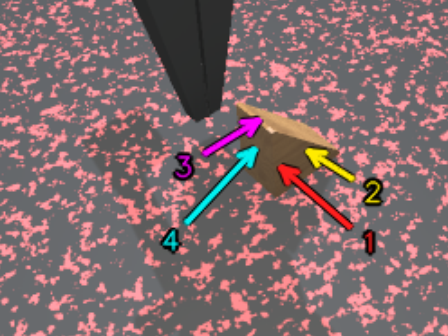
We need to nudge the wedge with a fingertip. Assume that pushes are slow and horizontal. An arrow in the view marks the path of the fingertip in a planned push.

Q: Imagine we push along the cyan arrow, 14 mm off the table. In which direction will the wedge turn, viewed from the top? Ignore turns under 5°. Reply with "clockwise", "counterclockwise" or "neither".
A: clockwise
